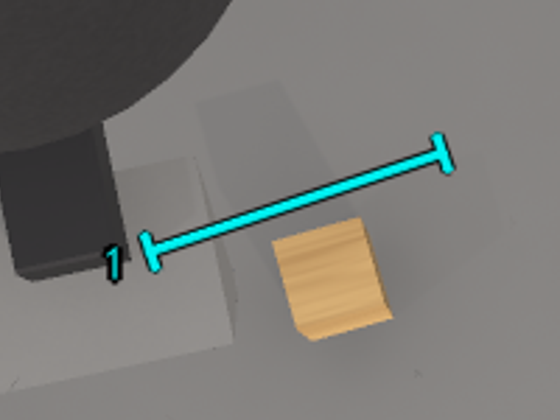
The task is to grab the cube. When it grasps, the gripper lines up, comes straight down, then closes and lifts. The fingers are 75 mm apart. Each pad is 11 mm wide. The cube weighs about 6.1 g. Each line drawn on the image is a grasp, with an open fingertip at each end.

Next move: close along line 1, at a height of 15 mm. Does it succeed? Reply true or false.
false
